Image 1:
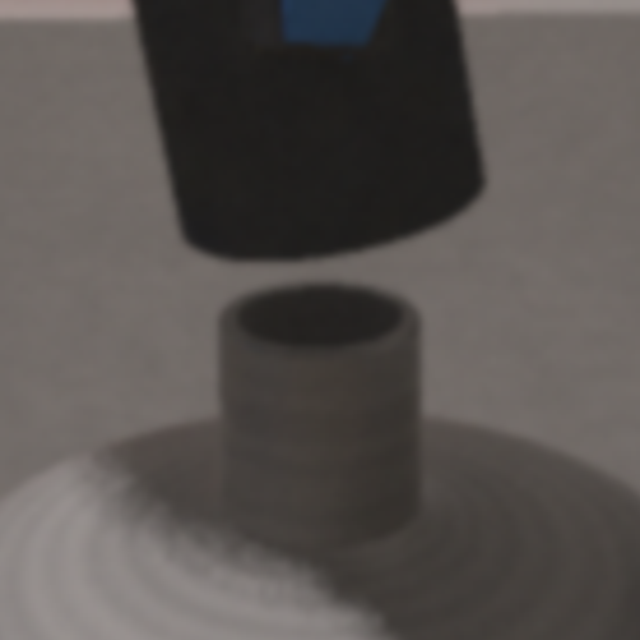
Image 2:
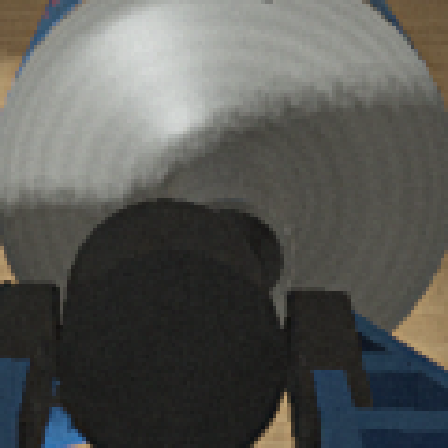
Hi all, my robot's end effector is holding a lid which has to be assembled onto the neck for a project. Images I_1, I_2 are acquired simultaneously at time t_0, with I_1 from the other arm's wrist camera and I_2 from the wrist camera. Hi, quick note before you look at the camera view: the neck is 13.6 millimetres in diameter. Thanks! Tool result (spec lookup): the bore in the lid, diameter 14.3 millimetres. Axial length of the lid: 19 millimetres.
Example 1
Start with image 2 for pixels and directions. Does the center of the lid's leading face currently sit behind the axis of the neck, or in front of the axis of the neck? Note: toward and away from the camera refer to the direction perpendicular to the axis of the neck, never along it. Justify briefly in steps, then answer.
Image 2: leading end at [165, 295], neck at [228, 260]
Image 1: leading end at [333, 207], neck at [319, 315]
Let g be the gap along the axis, d the offset away from image 2's camera, and s the offset to the right in image 2
s ≈ -6.2 mm
In image 2 it looks 2.9 mm out along the axis: 0.42 g + 0.91 d + 0.05 s = 2.9
In image 1 it looks 6.5 mm out along the axis: 0.93 g + 0.1 d + 0.35 s = 6.5
Solving: g = 9.4 mm, d = -0.8 mm
Final answer: in front
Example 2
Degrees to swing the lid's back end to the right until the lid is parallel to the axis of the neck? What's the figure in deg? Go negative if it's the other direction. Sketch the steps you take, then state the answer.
Leading end at [165, 295]
10 mm back along its center line: [168, 330]
If it were straight, that would be at [163, 347]
The difference has a component of 5.8 px to the right
At about 11.49 px/mm, that's 5.8 / 11.49 = 0.5 mm
Its back end leans asin(0.5 / 10) = 3° that way, so its leading end points to the left
Final answer: -3
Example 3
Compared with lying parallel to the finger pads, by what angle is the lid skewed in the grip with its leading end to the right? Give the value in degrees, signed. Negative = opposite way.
-2
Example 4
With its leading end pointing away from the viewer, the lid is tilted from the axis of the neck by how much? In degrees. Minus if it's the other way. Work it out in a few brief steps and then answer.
Leading end at [165, 295]
10 mm back along its center line: [168, 330]
If it were straight, that would be at [163, 347]
The difference has a component of 16.8 px toward the viewer
At about 10.54 px/mm, that's 16.8 / 10.54 = 1.6 mm
Its back end leans asin(1.6 / 10) = 9° that way, so its leading end points away from the viewer
Final answer: 9
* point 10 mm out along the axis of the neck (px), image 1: [318, 171]
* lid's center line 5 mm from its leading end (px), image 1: [318, 129]
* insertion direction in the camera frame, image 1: [0.02, 0.97, 0.26]
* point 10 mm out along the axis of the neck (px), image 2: [231, 305]
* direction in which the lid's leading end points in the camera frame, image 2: [-0.02, -0.06, 1.00]
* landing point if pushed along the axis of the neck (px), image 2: [167, 253]
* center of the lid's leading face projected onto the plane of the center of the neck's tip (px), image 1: [334, 352]
